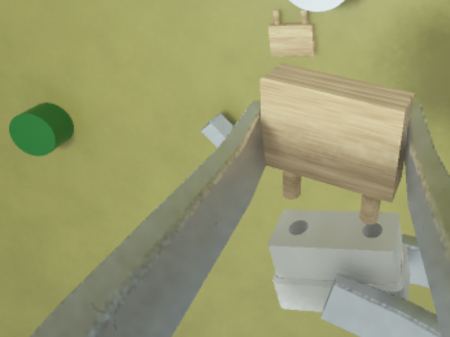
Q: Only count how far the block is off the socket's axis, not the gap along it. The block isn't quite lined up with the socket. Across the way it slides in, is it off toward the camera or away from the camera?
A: toward
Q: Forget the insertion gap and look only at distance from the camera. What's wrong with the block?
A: Too close to the camera.
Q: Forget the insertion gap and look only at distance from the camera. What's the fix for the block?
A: Move it away from the camera.
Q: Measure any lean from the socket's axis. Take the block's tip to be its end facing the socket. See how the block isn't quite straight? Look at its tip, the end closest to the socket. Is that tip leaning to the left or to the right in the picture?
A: Left
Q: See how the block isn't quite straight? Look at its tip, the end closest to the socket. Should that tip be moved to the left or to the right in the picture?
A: Right
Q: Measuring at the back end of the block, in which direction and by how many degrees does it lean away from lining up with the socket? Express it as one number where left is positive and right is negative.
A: -11°
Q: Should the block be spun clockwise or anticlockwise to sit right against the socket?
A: anticlockwise
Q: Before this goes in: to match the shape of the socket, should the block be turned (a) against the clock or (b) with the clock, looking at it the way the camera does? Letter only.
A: a
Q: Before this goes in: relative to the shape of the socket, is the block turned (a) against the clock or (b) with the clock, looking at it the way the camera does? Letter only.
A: b
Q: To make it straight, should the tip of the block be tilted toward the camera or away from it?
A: The tip should be tilted 4° toward the camera.
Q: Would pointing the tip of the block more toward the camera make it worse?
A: No
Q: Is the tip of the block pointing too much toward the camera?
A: No
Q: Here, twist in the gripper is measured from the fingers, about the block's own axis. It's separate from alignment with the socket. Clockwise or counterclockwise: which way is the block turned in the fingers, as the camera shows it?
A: clockwise
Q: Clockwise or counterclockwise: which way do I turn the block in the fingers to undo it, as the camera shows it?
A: counterclockwise
